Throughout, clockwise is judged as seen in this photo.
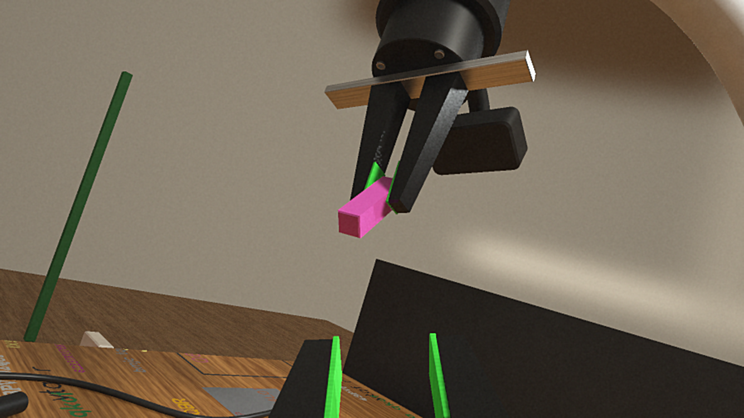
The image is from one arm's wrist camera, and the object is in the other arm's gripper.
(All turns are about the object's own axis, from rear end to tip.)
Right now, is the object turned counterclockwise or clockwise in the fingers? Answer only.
Clockwise
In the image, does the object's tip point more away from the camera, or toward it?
Toward
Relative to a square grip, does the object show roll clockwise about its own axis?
Yes
